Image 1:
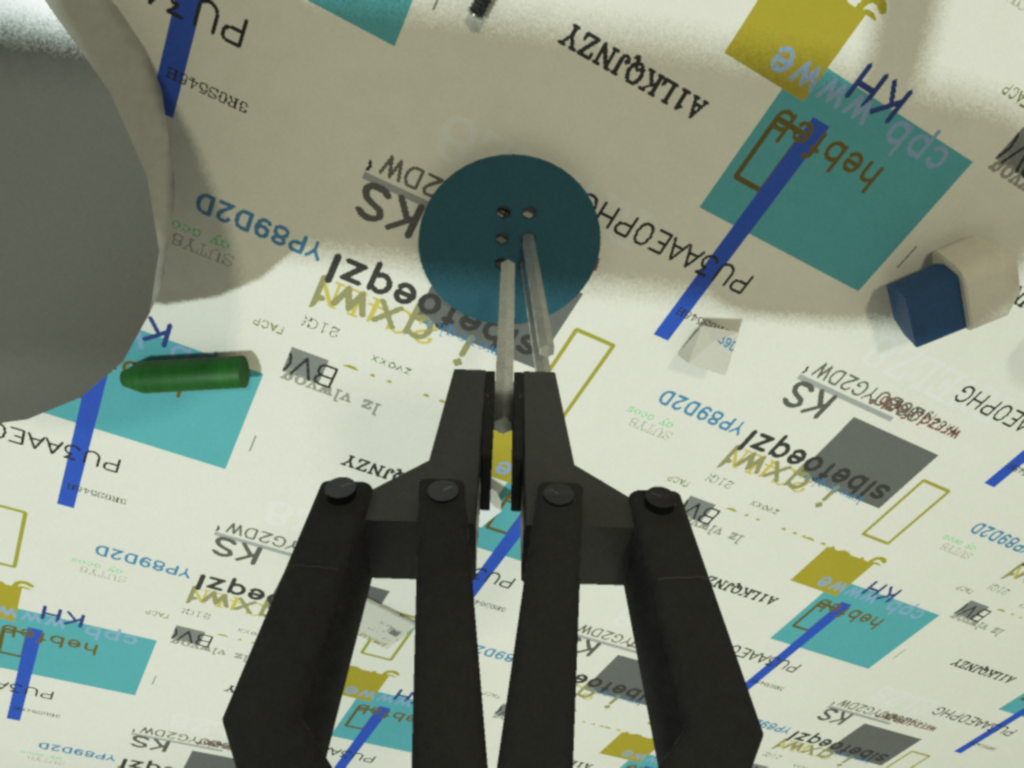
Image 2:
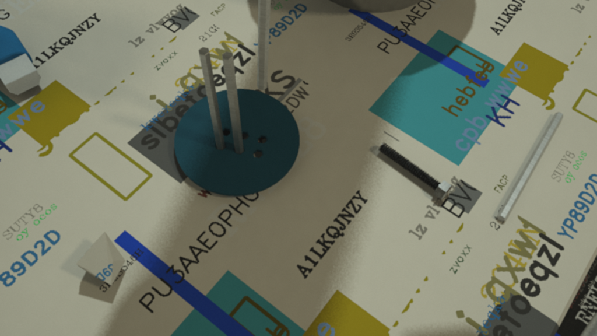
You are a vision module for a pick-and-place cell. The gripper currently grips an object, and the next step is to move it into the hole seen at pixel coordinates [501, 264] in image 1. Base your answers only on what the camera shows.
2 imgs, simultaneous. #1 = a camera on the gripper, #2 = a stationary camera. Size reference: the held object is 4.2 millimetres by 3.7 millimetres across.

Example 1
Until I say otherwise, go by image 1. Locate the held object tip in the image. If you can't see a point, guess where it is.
x=507, y=266
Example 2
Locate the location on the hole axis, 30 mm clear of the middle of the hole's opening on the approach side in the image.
x=506, y=310
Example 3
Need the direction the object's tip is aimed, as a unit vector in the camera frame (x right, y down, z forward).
[0.01, -0.55, 0.84]
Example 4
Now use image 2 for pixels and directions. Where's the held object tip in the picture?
x=262, y=86
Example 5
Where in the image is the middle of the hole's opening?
x=225, y=131
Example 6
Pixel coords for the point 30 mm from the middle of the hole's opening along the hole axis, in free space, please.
x=219, y=92
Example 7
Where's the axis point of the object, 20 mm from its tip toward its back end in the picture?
x=263, y=51
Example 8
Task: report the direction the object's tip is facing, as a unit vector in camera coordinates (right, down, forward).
[-0.07, 0.54, 0.84]
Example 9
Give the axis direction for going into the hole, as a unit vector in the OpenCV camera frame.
[-0.03, 0.49, 0.87]
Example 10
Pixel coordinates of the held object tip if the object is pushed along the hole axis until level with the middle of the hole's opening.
x=264, y=138
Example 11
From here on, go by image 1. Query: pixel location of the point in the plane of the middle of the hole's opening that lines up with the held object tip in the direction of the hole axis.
x=501, y=210
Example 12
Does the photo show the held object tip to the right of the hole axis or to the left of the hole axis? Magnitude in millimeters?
1.8 mm right
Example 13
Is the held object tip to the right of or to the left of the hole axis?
Right
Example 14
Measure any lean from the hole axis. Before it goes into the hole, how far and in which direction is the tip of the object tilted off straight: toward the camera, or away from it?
2.3° away from the camera
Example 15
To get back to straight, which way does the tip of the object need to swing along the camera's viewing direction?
Toward the camera
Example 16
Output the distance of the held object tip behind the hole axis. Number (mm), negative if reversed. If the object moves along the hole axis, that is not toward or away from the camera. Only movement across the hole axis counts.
-18.6
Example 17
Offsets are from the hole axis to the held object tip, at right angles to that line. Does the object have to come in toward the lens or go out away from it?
out
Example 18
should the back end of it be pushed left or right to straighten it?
right
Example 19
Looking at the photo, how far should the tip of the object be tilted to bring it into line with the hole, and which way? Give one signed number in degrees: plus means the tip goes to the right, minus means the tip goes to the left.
-3.4°
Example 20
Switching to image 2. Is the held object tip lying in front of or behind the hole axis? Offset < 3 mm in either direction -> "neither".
In front
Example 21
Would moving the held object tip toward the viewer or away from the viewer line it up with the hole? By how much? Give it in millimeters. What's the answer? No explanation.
5.8 mm away
